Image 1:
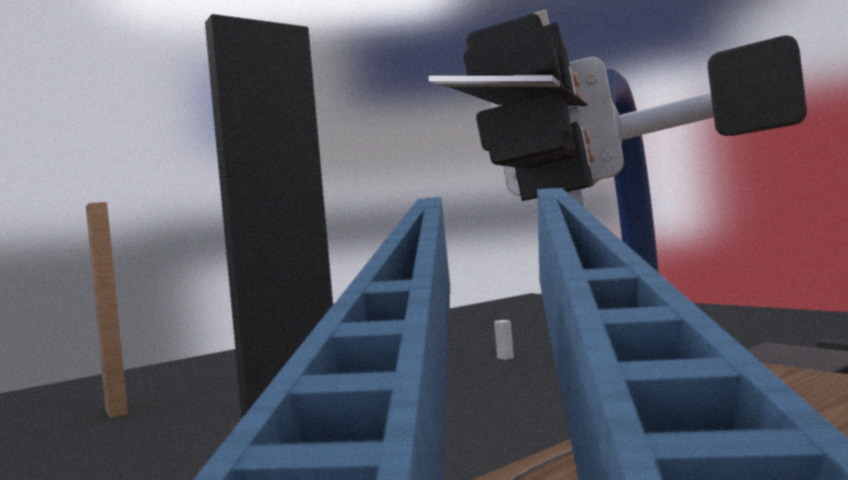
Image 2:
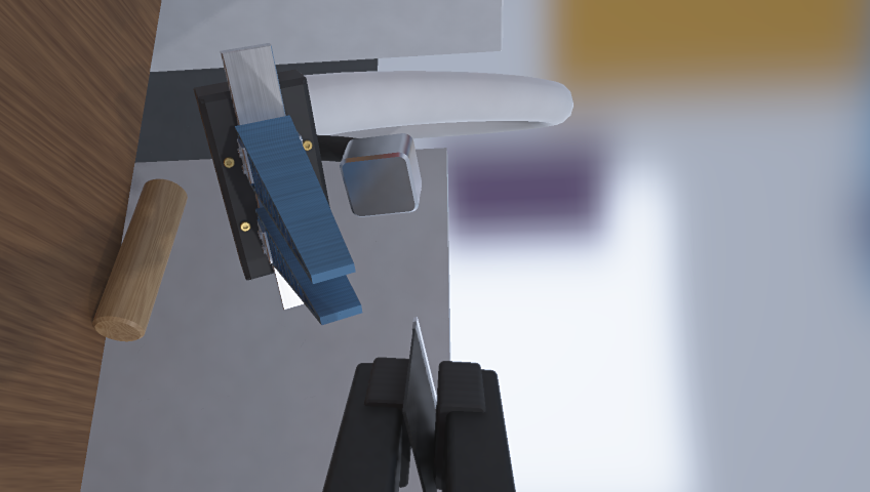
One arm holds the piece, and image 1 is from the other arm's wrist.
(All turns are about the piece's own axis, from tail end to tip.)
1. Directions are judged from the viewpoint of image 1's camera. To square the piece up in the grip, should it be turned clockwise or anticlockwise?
anticlockwise
